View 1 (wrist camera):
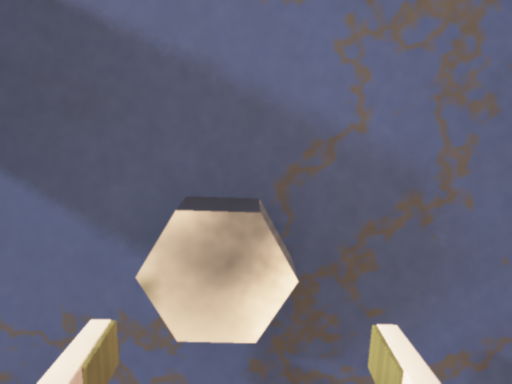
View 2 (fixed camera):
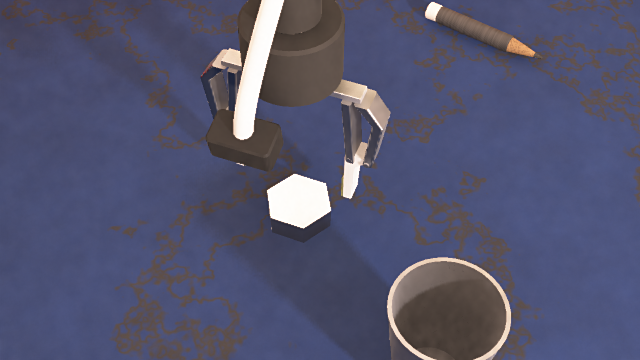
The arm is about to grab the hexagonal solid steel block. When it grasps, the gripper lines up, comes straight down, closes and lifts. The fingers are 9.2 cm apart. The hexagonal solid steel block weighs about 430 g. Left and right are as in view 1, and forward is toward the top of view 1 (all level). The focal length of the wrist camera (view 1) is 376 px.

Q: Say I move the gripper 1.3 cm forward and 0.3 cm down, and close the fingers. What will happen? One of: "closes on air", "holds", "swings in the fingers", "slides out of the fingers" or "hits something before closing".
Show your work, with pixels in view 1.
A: Open fingertips: [119, 305] and [370, 310]
Their height above the table: 2.8 cm
Way in: clear.
Between the pads: nothing. They close 0.6 cm short of it.
Answer: closes on air
